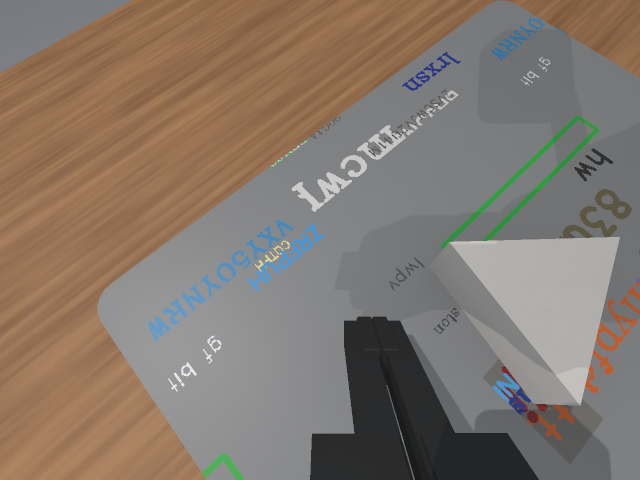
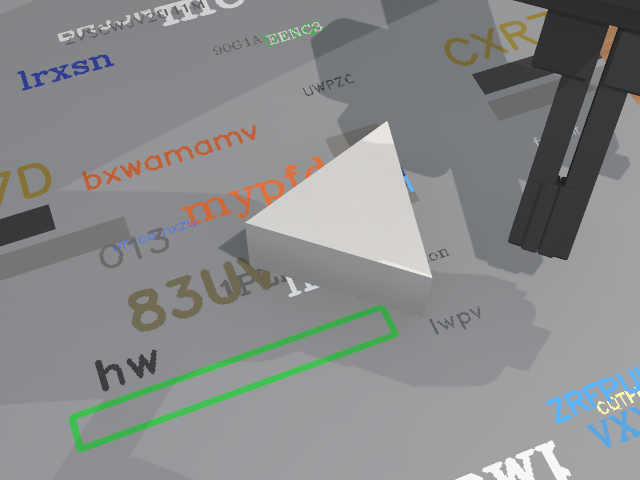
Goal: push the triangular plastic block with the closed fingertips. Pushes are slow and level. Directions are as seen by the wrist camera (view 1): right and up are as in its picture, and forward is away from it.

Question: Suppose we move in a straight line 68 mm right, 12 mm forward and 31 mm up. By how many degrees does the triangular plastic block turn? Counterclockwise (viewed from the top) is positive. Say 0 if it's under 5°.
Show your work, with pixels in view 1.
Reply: The push goes from (371, 331) to (523, 252).
In view 1, it goes mostly right.
The center of mass is at (527, 298). Projected to the push's height, it's at (531, 296).
The push's line passes above the center of mass.
Pushing right, above the center of mass, turns it clockwise.
Answer: -46

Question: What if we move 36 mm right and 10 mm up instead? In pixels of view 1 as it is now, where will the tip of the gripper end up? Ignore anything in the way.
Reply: (461, 305)

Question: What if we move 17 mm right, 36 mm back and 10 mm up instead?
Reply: (442, 327)

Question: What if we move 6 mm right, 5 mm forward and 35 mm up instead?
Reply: (384, 243)

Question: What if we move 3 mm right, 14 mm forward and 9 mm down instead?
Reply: (373, 344)
